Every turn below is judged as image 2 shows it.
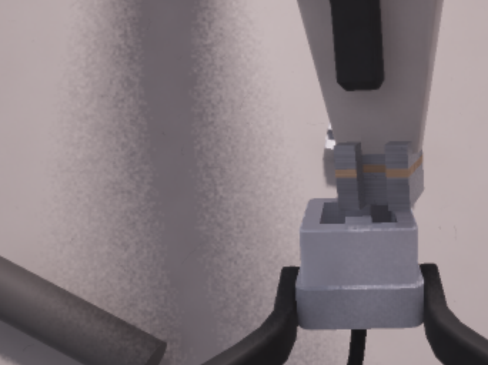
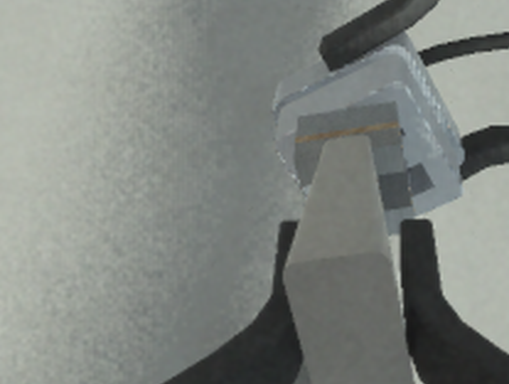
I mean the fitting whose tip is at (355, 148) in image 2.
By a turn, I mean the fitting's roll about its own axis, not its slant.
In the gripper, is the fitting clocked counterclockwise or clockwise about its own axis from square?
counterclockwise
